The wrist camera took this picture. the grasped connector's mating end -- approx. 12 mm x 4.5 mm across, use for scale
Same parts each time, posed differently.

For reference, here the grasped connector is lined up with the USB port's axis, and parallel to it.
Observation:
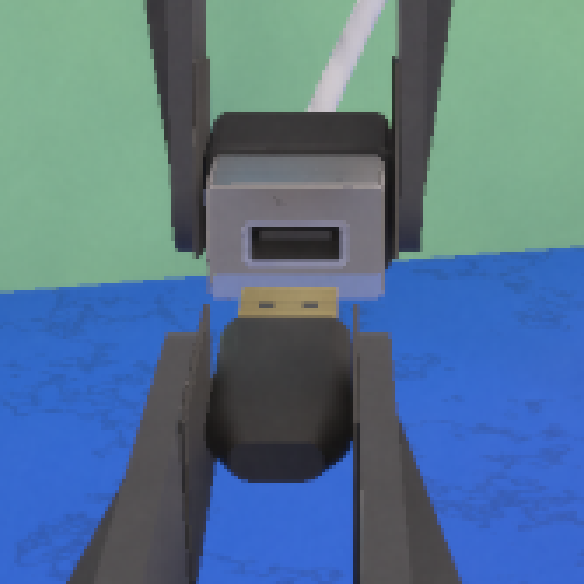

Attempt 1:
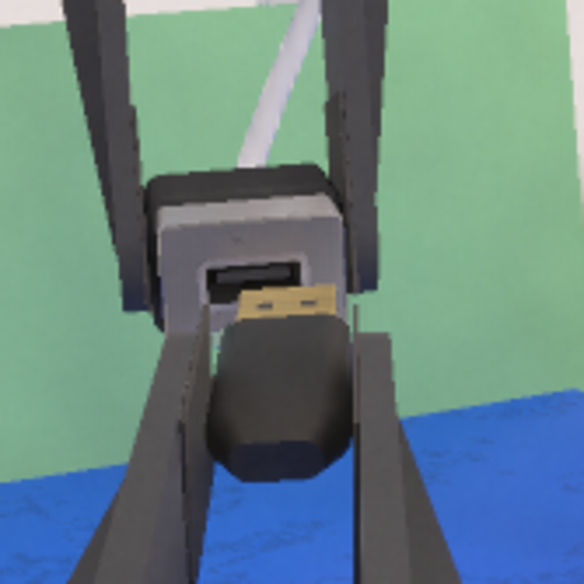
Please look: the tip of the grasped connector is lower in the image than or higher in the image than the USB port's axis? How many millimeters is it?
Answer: 0 mm
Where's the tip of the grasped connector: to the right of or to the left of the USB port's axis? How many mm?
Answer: right, 4 mm
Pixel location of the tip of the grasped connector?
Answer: [289, 303]
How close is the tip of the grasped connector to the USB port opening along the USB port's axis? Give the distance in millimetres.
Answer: Hard to tell from nearly end-on: about 7 to 29 mm. A side view would help.

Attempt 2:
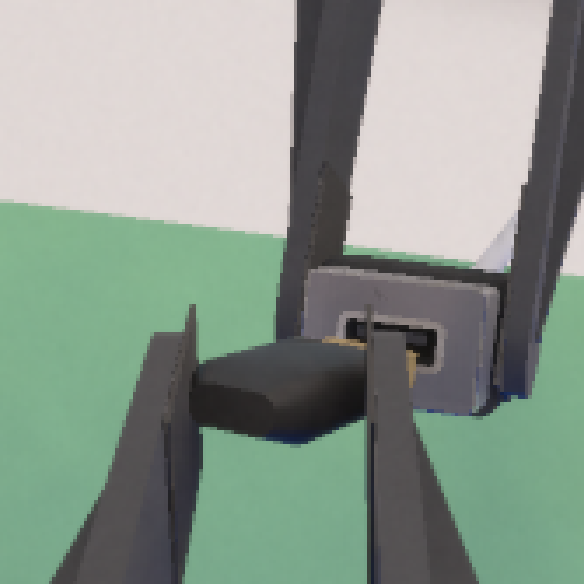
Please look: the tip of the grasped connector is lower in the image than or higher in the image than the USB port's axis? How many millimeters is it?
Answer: lower, 2 mm
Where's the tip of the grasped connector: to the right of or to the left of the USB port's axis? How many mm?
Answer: 0 mm
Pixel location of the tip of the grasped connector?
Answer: [371, 361]
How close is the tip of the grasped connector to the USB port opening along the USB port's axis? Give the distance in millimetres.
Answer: Hard to tell from nearly end-on: about 8 to 30 mm. A side view would help.

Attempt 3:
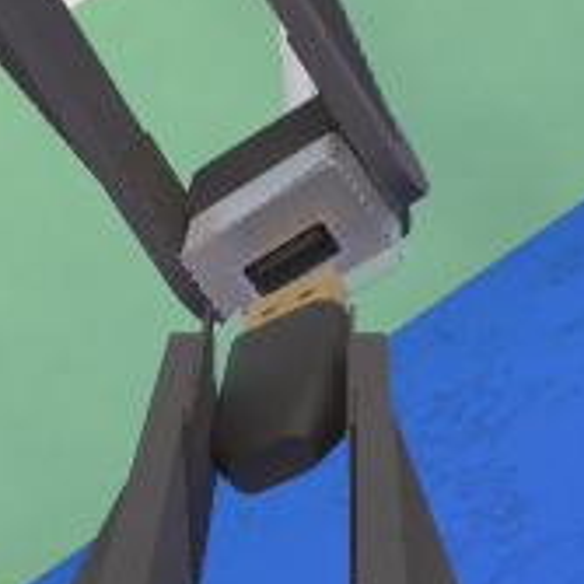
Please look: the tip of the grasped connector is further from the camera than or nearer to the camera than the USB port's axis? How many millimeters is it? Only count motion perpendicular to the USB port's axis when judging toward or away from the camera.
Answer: further, 2 mm
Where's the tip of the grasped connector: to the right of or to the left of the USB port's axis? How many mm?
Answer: right, 1 mm
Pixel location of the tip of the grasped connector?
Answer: [299, 298]
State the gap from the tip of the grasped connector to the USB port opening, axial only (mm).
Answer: 8 mm

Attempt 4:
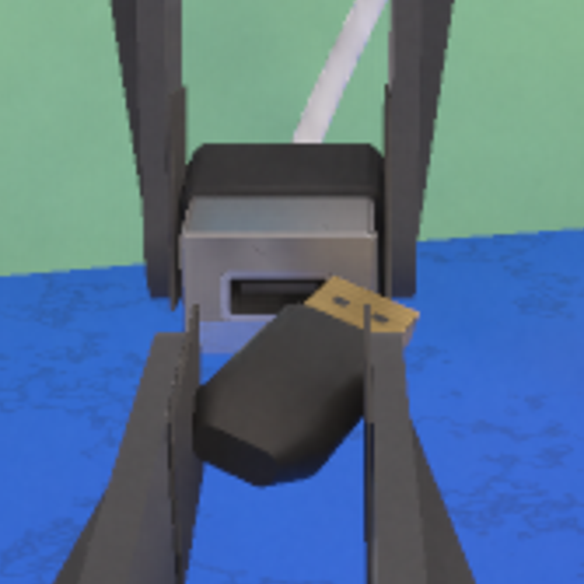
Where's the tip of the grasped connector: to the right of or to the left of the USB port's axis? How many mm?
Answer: right, 12 mm
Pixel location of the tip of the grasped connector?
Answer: [371, 308]
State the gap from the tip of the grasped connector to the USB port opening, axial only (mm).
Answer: 4 mm

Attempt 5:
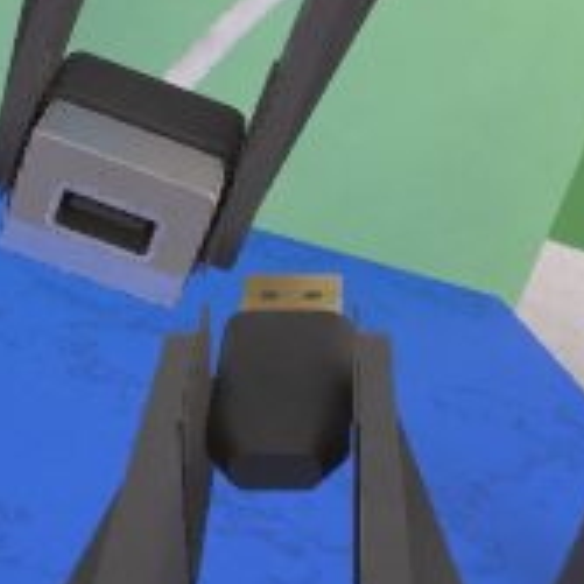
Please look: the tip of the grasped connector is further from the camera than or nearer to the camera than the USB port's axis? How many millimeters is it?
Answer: further, 2 mm
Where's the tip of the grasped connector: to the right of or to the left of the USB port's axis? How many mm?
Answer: right, 25 mm
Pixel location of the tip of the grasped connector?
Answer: [293, 290]
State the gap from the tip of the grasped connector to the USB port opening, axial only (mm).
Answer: 1 mm

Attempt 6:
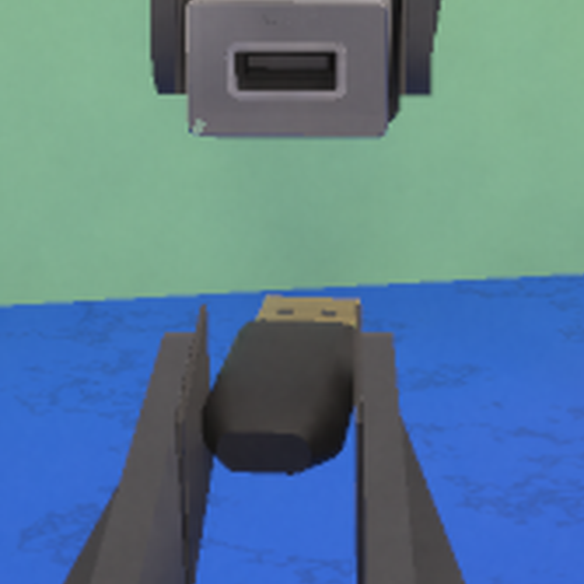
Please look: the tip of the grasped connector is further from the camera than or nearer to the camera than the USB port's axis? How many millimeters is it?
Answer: further, 29 mm
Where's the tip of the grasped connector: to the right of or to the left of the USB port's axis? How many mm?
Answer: right, 10 mm
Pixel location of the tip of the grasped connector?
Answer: [313, 313]
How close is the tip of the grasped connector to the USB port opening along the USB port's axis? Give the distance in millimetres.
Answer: Hard to tell from nearly end-on: about 0 to 19 mm. A side view would help.
